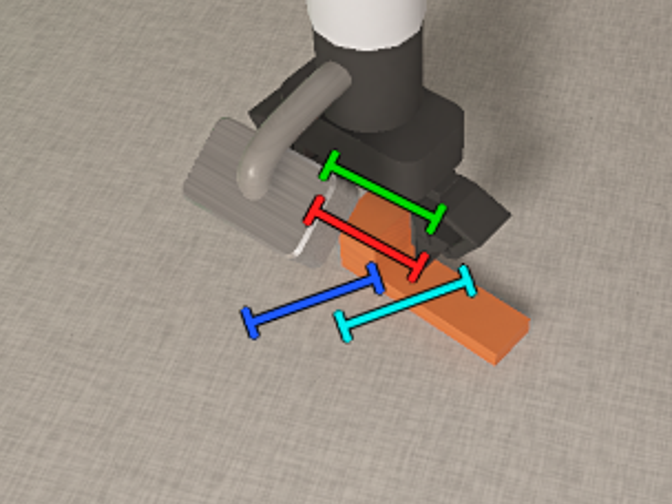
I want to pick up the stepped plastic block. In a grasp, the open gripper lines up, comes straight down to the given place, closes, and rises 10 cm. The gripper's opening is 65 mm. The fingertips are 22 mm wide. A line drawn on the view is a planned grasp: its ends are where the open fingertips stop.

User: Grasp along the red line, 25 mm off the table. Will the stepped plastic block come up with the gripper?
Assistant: Yes
